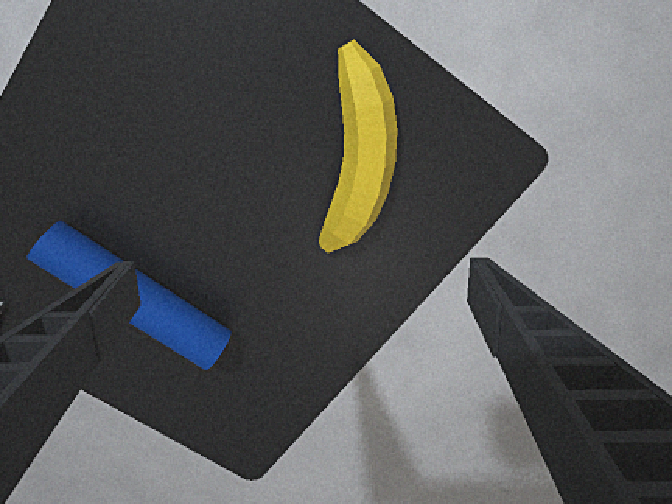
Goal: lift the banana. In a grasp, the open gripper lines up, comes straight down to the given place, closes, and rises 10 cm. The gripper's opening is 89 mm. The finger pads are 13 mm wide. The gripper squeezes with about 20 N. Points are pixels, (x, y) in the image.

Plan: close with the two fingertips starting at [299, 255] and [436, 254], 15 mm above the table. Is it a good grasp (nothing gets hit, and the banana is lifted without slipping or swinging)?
No.
